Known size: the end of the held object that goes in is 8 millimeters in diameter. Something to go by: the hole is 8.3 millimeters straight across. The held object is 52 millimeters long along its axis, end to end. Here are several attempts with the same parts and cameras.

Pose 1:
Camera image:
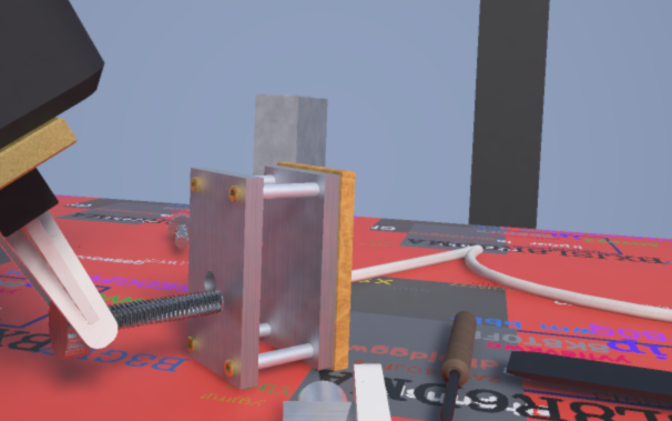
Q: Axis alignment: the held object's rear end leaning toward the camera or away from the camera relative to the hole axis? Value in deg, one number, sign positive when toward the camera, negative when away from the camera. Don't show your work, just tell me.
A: 0
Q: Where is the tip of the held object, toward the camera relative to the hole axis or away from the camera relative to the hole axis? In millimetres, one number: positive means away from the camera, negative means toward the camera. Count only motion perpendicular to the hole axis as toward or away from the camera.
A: -8.7
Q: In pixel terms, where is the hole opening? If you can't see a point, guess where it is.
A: [210, 283]
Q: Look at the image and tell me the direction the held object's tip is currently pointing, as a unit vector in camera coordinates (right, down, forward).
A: [0.80, -0.02, 0.60]

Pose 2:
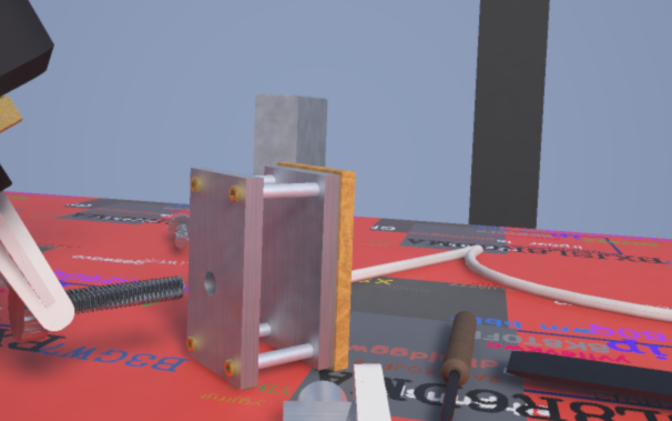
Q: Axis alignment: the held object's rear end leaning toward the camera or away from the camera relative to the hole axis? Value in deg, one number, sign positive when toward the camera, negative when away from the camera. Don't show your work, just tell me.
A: 0
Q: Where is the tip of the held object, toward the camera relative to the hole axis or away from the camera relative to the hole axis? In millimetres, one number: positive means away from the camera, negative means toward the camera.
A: 0.0
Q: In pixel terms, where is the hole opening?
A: [210, 283]
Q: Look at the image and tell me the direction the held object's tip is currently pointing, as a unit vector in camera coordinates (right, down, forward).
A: [0.80, -0.02, 0.60]

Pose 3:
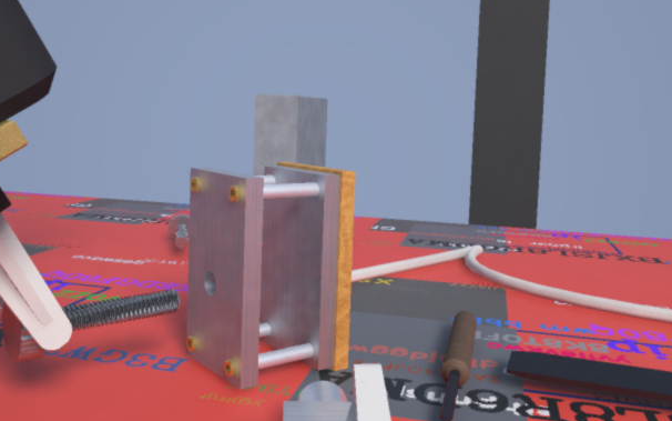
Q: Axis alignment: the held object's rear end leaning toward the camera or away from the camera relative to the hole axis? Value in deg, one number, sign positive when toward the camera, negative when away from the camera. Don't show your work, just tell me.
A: +2
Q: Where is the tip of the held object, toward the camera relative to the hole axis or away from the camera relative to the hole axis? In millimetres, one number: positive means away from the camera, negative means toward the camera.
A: +1.6
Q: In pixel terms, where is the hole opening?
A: [210, 283]
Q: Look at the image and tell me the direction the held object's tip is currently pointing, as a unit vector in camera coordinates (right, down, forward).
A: [0.77, -0.03, 0.64]

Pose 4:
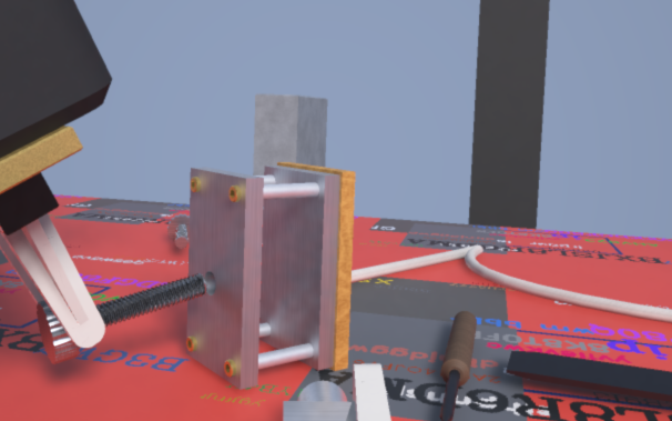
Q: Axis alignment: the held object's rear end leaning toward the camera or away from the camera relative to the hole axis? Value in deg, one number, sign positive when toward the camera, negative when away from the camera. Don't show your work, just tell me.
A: -5
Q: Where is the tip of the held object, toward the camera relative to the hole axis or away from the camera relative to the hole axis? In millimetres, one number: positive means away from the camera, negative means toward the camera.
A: -0.1
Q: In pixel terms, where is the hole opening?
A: [210, 283]
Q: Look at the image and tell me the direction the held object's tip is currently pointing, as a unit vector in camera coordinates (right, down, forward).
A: [0.82, -0.19, 0.55]

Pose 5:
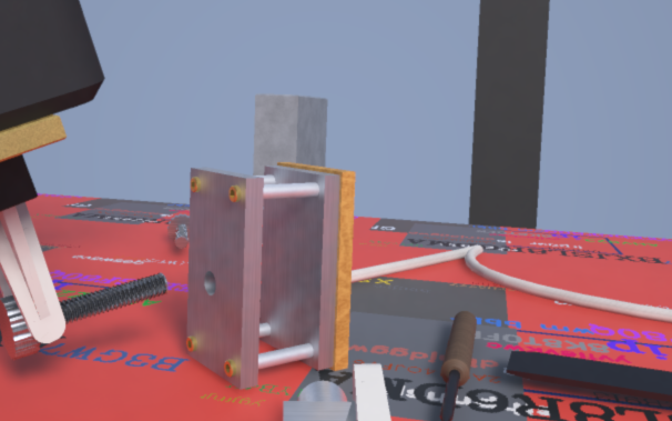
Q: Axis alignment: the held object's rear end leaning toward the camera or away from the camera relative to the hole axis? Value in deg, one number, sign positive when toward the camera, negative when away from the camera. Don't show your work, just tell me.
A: -2
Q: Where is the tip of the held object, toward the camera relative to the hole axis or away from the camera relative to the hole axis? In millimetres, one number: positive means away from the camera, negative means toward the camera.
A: +12.1
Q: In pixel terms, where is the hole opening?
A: [210, 283]
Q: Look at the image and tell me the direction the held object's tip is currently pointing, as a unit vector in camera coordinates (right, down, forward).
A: [0.79, -0.17, 0.59]

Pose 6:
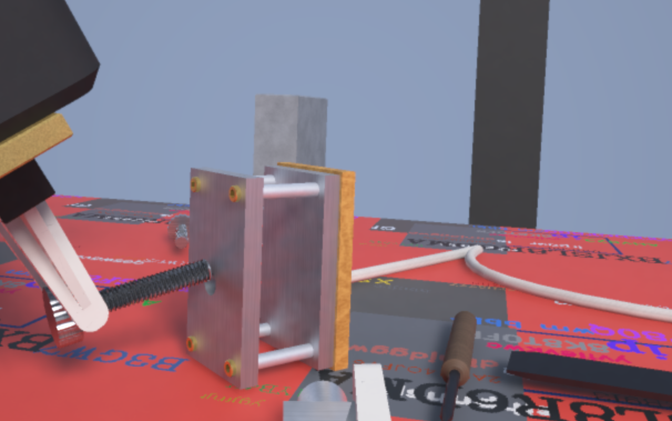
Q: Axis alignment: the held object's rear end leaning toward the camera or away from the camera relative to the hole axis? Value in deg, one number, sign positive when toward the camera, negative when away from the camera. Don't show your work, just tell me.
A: -8
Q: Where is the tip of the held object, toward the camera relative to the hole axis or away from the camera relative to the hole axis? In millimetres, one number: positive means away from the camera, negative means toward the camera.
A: -1.3
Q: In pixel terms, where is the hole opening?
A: [210, 283]
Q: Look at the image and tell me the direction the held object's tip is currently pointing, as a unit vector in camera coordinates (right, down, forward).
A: [0.84, -0.21, 0.50]

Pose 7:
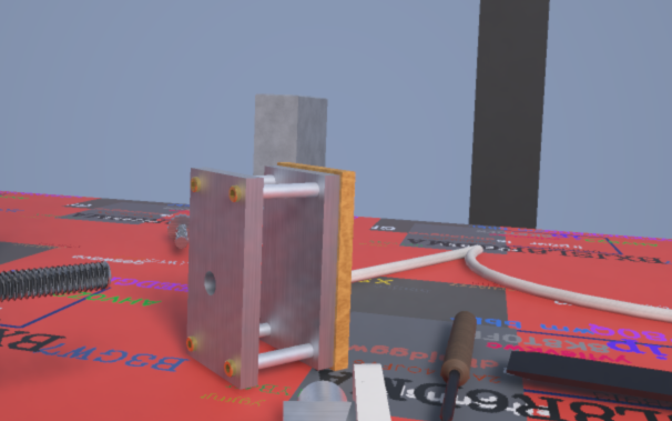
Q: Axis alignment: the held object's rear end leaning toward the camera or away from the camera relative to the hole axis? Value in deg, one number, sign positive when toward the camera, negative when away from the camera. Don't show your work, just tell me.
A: 0
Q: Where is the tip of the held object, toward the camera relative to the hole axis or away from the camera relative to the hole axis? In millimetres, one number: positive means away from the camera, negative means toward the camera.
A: -28.1
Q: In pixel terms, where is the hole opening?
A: [210, 283]
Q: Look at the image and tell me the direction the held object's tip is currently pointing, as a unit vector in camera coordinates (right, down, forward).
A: [0.80, -0.01, 0.60]
